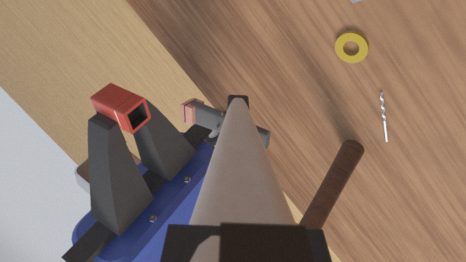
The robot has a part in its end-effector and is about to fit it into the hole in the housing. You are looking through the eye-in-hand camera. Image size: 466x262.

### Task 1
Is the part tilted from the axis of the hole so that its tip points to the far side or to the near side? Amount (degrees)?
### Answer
far side, 3.1°
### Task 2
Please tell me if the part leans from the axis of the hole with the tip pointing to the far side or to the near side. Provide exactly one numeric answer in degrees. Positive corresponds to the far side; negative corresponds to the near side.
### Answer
3.1
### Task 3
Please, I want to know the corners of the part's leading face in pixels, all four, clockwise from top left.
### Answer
(179, 104), (189, 99), (189, 111), (180, 117)
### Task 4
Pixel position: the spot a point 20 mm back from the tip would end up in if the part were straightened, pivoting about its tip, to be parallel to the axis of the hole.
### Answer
(219, 123)
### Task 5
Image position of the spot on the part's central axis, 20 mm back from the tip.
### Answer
(218, 121)
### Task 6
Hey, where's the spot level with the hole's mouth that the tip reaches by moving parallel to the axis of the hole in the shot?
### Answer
(155, 95)
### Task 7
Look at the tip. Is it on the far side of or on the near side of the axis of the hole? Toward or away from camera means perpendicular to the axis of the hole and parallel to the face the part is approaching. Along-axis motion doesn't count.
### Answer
far side
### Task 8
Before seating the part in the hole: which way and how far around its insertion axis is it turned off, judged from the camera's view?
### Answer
clockwise 14.4°
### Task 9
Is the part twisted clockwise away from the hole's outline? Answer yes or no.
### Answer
Yes
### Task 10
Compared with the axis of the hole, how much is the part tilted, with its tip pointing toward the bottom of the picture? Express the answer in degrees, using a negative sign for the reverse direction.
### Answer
2.1
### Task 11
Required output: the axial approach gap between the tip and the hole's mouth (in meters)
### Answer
0.0193 m
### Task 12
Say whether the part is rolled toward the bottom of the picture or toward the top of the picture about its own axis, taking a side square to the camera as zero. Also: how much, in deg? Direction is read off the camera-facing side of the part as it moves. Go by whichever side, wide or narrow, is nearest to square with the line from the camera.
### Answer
down, 36.0°
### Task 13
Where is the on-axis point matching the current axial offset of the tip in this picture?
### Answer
(168, 130)
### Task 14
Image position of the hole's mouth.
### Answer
(138, 116)
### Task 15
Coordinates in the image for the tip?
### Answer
(185, 108)
